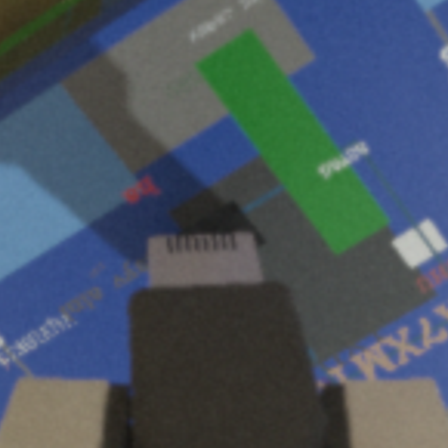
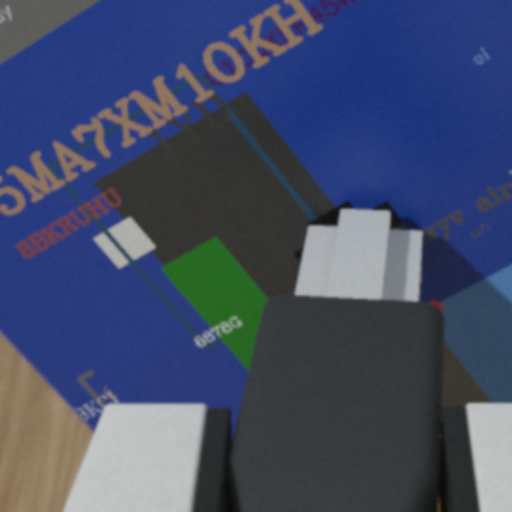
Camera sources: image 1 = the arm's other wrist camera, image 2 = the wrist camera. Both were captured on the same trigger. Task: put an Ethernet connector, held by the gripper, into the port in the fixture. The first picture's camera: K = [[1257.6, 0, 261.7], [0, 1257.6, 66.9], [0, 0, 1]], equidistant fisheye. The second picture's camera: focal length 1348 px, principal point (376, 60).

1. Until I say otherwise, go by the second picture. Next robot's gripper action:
Swing the Ethernet connector's rear end 3° right, pivoting on its leading end. Turn it 34° counterclockwise, as seen from its rear end. Shift the Ethernet connector 1 mm left and 1 mm away from the camera. Then guide it straight in.

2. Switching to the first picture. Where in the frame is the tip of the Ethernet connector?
(200, 260)

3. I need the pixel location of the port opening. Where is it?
(207, 247)

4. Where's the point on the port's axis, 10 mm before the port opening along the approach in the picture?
(209, 295)

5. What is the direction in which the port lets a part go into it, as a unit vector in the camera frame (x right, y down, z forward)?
[-0.07, -0.38, 0.92]

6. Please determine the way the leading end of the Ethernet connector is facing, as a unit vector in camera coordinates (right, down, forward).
[-0.12, -0.35, 0.93]

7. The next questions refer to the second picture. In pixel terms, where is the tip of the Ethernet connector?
(365, 253)

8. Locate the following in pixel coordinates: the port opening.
(357, 250)

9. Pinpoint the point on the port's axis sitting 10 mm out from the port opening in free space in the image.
(354, 307)

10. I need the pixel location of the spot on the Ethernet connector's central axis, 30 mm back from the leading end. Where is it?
(338, 461)

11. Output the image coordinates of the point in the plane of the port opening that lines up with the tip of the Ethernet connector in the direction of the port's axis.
(365, 245)

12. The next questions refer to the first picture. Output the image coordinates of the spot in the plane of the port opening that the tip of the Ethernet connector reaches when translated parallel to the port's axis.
(199, 252)

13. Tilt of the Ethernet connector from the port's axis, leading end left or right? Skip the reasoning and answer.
Left
